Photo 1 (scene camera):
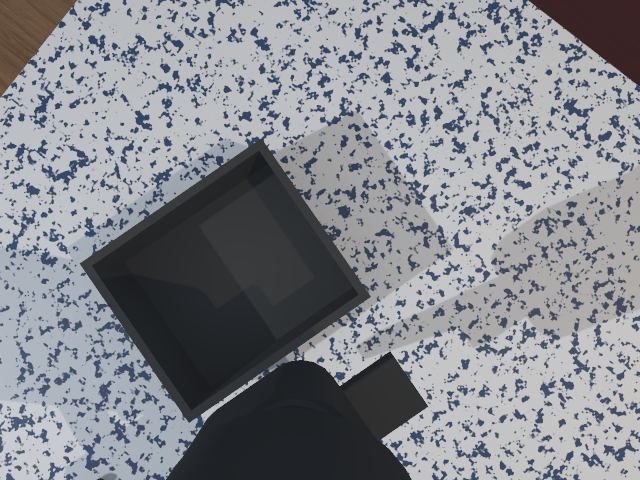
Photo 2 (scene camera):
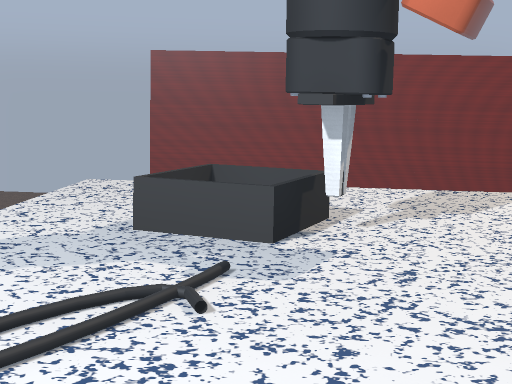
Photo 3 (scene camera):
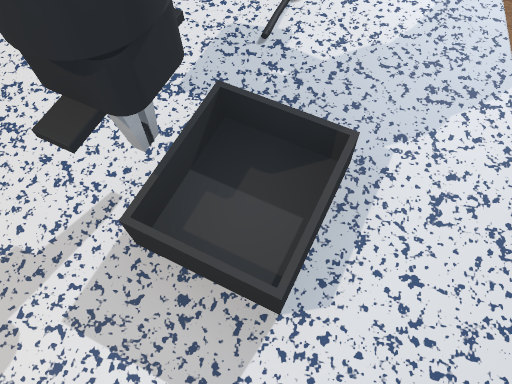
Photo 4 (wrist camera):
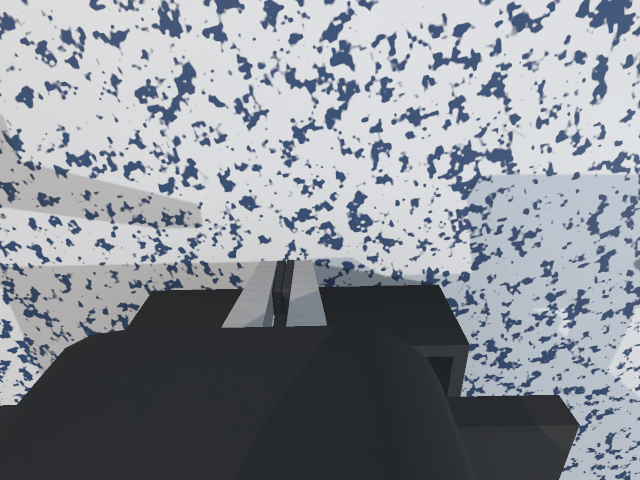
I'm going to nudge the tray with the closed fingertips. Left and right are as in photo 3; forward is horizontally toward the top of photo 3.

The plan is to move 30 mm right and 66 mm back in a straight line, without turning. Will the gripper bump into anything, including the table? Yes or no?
Yes
